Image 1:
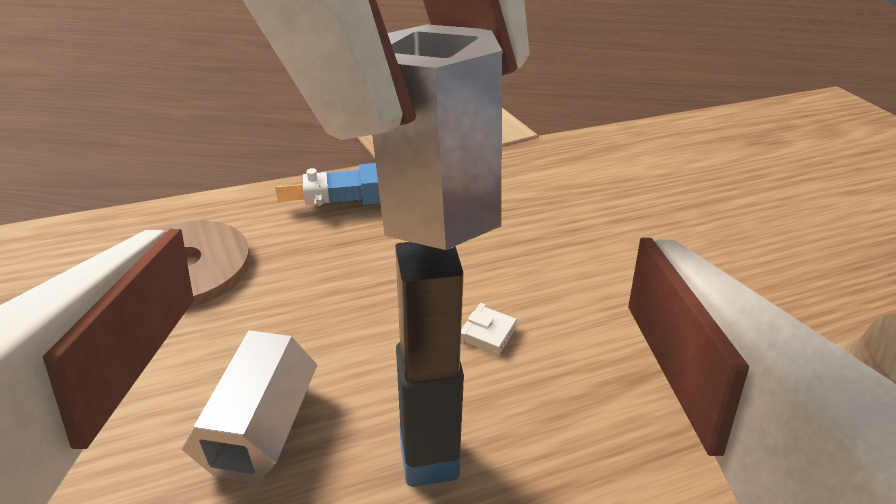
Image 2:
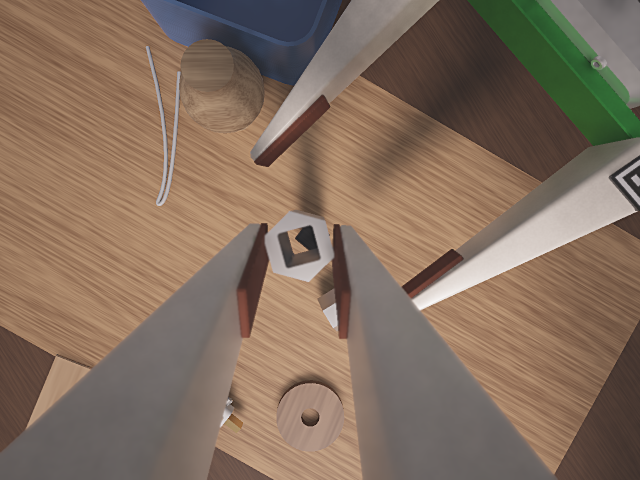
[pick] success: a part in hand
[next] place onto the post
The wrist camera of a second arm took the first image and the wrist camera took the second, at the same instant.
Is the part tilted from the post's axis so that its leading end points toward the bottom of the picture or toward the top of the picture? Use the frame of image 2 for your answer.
Up
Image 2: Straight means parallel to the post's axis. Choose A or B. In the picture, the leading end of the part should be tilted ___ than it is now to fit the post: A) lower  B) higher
A
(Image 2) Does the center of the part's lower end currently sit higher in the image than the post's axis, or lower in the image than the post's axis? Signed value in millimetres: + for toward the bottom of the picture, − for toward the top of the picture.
0.2
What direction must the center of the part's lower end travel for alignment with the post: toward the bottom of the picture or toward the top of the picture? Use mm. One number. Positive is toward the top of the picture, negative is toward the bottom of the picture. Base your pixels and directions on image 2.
0.2
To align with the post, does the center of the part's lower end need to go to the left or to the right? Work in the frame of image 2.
Right
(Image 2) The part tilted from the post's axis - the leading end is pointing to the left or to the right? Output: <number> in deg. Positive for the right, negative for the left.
1
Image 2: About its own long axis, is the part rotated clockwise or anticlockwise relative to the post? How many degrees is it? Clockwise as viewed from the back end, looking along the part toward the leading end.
Clockwise, 36 degrees
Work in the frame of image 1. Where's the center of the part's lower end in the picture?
(440, 215)
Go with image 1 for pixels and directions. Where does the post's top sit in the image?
(428, 258)
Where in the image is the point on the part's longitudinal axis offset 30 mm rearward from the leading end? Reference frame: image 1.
(432, 68)
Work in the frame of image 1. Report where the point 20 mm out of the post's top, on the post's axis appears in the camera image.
(428, 176)
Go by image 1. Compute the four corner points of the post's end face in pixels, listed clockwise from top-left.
(394, 243), (452, 237), (464, 275), (401, 282)
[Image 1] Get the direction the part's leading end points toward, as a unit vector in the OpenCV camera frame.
[0.04, 0.82, 0.56]
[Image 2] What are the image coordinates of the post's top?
(312, 236)
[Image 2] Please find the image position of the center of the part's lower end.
(303, 237)
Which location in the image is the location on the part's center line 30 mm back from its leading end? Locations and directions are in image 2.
(299, 245)
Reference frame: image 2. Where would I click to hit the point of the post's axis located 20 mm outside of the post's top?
(312, 236)
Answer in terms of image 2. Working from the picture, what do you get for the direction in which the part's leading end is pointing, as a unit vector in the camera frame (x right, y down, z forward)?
[0.00, -0.09, 1.00]
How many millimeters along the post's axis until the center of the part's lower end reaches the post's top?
8.9 mm
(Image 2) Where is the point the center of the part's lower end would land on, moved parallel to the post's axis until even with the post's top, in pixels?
(304, 237)
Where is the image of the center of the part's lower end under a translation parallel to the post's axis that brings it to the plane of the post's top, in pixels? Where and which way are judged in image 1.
(440, 249)
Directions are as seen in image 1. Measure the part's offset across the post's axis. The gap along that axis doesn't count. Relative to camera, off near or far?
Far
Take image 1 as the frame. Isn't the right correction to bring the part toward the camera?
Yes
